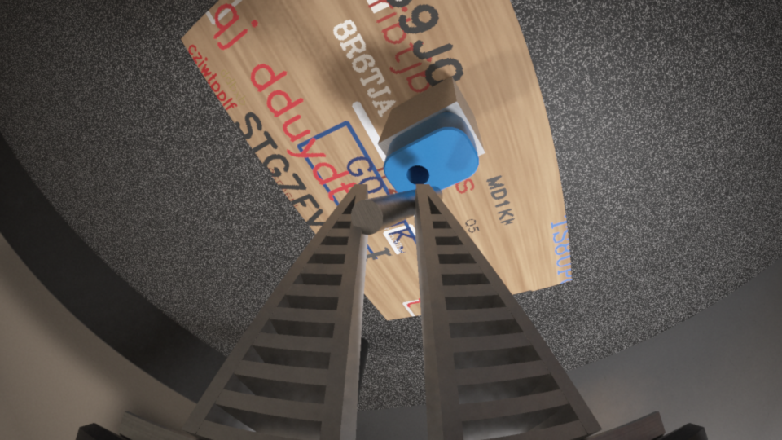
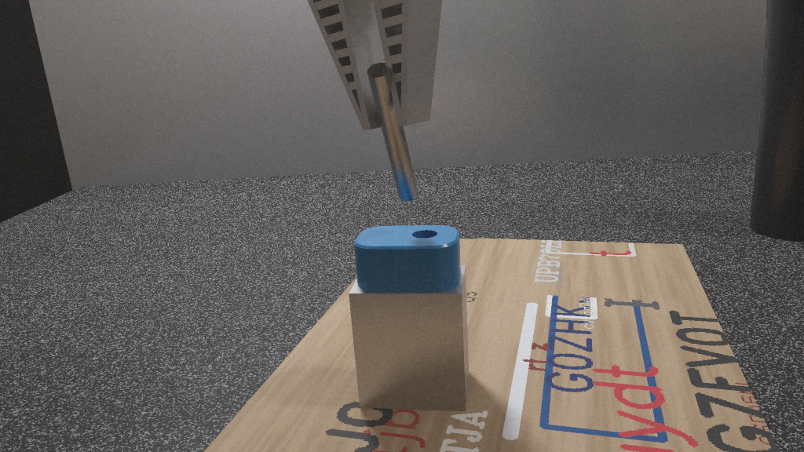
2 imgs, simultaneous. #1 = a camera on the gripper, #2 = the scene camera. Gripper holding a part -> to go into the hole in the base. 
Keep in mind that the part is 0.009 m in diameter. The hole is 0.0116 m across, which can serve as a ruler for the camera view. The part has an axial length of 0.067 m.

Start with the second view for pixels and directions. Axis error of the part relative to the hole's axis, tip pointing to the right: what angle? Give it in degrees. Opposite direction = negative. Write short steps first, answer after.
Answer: Tip at (408,193)
50 mm back along its center line: (387,107)
If it were straight, that would be at (401,80)
The difference has a component of 13.6 px to the left
At about 2.44 px/mm, that's 13.6 / 2.44 = 5.6 mm
Its rear end leans asin(5.6 / 50) = 6° that way, so its tip points to the right
=> 6

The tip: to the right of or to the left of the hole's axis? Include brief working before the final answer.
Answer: Tip at (408,193), hole at (424,234)
Gap along the axis ≈ 18.1 mm
Pushed straight in, it lands at (410,231)
Its miss has a component of 14.2 px to the left
Scale that way ≈ 2.19 px/mm
Offset = 14.2 / 2.19 = 6.5 mm
=> Left

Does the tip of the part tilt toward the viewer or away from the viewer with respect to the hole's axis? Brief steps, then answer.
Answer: If it were straight, the part would be seen about 75° from end-on
It's seen about 44° from end-on
Its rear end leans 75 - 44 = 31° toward the viewer, so its tip points away from the viewer
=> Away

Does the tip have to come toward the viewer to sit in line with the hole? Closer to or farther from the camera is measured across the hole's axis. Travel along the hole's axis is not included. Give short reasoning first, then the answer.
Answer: The second view: tip at (408,193), hole at (424,234)
The first view: tip at (433,195), hole at (418,175)
Let g be the gap along the axis, d the offset away from the second view's camera, and s the offset to the right in the second view
s ≈ -6.5 mm
In the second view it looks 18.7 mm out along the axis: 0.95 g + 0.32 d = 18.7
In the first view it looks 8.0 mm across the axis (right is positive): 0.7 d - 0.71 s = 8.0
Solving: g = 18.1 mm, d = 4.8 mm
=> Yes
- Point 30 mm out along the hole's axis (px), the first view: (413,211)
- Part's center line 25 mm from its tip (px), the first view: (416,201)
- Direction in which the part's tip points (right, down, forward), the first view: [0.37, -0.14, 0.92]
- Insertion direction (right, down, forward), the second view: [0.06, 0.95, 0.30]
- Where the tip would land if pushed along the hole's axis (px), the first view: (434,175)

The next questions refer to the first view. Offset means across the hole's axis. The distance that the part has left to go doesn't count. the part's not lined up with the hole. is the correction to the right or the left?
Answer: to the left

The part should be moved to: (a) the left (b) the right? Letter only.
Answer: a
